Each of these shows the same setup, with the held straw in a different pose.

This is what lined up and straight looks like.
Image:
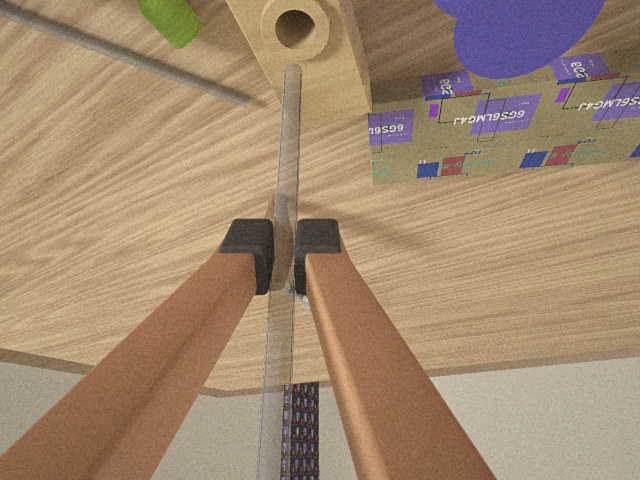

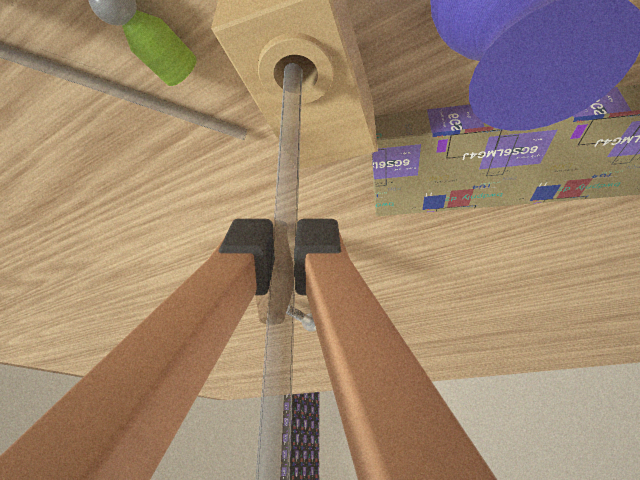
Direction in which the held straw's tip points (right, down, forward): [0.00, -0.86, 0.51]
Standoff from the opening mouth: 0.2 mm

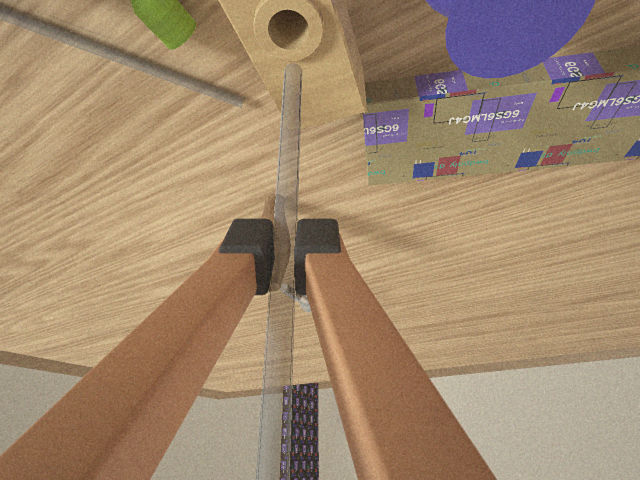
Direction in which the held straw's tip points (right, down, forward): [0.00, -0.86, 0.51]
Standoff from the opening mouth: 22.0 mm

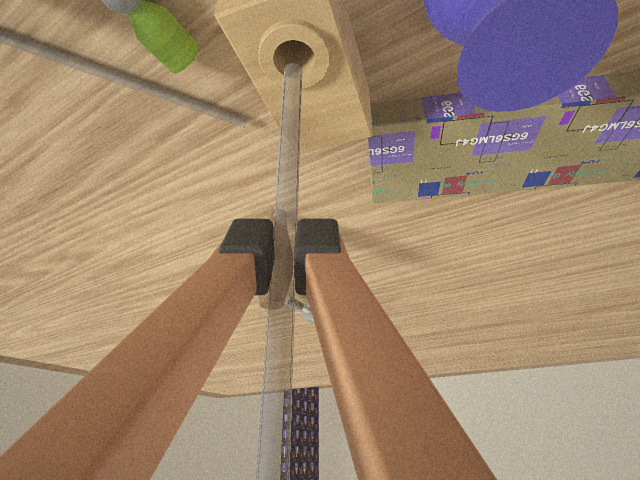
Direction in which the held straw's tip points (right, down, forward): [0.00, -0.86, 0.51]
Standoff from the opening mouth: 10.2 mm

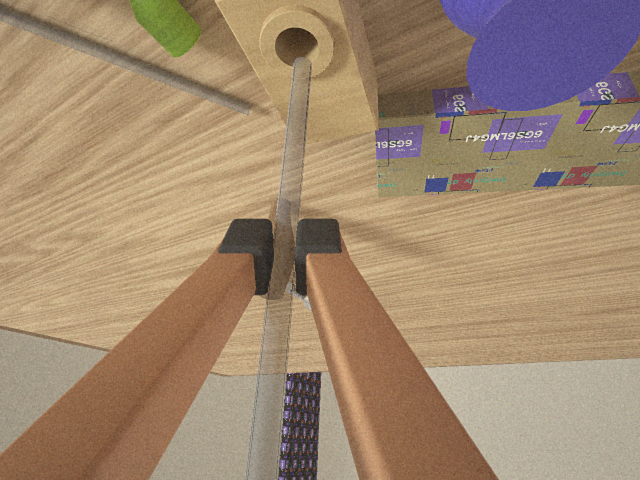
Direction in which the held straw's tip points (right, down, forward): [0.05, -0.88, 0.47]
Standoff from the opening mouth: 7.9 mm
